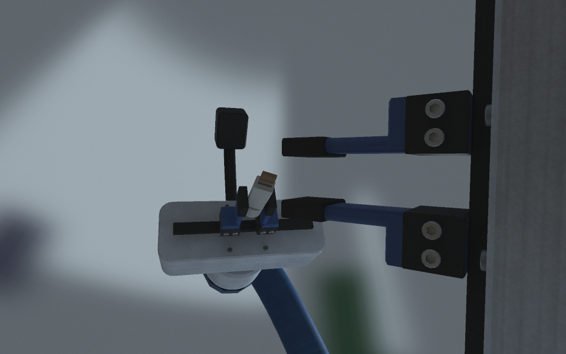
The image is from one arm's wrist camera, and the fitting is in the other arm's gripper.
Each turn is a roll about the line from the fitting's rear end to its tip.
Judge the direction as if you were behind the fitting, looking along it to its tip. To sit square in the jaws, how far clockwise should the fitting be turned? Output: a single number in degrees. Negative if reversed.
19

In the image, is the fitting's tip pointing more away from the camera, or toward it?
Toward
